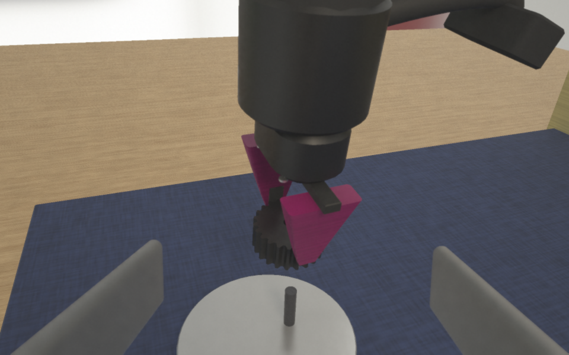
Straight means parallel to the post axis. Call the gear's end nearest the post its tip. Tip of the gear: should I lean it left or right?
Right.
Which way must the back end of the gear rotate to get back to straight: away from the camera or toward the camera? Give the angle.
Away from the camera, 6°
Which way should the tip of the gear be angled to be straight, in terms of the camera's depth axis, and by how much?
Toward the camera, 6°
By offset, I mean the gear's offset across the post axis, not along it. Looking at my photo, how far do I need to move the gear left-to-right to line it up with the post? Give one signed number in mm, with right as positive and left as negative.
+3.4 mm
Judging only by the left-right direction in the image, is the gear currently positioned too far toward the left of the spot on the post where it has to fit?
Yes
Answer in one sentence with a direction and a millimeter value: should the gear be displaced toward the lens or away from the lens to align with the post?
It should be displaced 2.0 mm away from the lens.
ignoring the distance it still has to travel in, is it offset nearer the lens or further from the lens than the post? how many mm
nearer the lens, 2.0 mm
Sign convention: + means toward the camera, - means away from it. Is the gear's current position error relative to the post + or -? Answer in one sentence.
The error is +.
